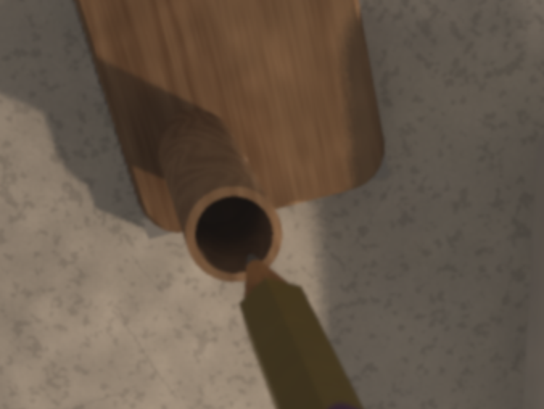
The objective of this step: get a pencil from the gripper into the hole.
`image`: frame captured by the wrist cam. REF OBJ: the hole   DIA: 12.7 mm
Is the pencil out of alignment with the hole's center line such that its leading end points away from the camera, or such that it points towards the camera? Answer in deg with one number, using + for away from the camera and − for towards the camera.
0
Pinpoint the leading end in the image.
[250, 257]
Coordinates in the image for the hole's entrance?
[234, 235]
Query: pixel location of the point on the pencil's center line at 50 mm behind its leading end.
[311, 395]
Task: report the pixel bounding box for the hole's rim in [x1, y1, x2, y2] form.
[195, 196, 272, 273]
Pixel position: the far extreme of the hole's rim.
[249, 270]
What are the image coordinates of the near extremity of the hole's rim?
[218, 199]
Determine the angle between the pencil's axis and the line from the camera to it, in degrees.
20°
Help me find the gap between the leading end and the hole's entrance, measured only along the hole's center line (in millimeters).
10.3 mm
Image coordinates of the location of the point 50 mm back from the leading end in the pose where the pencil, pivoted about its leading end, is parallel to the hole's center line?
[312, 393]
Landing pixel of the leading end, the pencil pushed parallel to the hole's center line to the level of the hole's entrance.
[241, 236]
